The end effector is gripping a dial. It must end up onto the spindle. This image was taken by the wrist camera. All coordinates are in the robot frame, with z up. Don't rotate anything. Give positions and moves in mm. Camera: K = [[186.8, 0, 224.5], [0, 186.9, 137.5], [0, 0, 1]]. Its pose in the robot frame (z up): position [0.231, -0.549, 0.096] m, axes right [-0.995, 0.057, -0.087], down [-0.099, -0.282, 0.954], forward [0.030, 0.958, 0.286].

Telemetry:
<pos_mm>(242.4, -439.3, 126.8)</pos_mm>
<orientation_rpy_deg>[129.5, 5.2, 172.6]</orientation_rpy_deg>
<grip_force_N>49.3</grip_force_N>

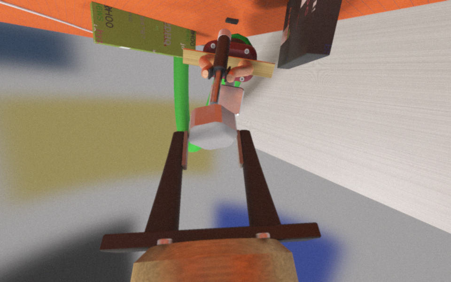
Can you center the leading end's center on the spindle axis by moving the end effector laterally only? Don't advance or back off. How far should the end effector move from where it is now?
(0.4, 0.6, 0.6)

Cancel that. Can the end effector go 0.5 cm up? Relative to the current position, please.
(0.0, 0.0, 5.0)
